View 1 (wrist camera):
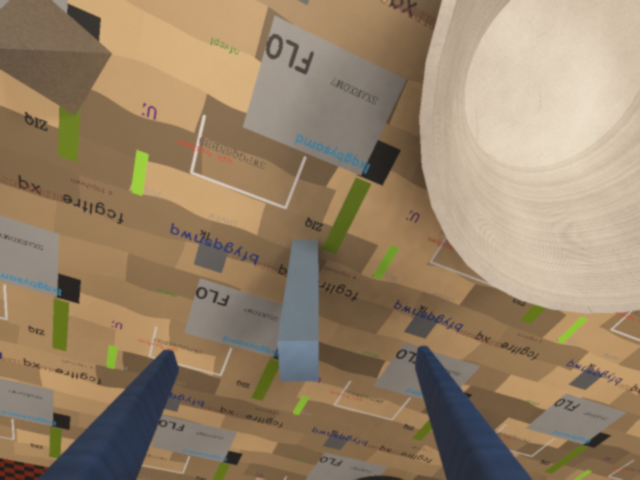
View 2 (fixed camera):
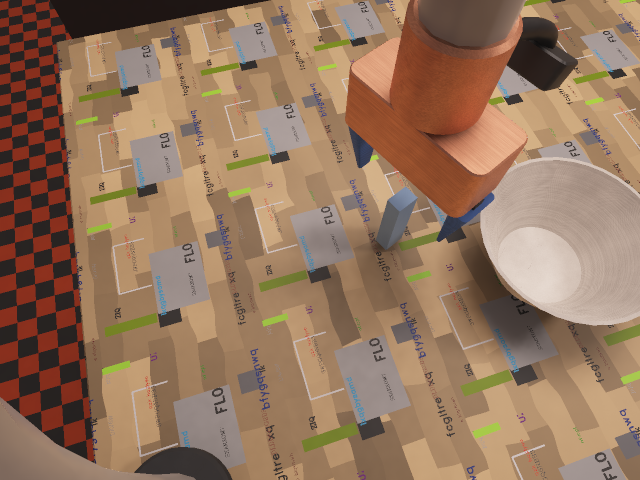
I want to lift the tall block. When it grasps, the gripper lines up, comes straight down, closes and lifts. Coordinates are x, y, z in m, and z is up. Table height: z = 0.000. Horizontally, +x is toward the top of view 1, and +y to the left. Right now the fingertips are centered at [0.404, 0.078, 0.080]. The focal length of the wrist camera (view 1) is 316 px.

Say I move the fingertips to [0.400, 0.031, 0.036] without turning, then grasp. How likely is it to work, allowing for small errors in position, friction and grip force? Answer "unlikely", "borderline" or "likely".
unlikely

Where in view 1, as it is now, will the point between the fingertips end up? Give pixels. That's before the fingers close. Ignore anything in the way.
[390, 296]

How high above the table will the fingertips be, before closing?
0.036 m

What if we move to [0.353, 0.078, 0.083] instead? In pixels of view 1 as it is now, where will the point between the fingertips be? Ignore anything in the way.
[299, 442]

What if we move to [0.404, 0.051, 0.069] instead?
[360, 338]
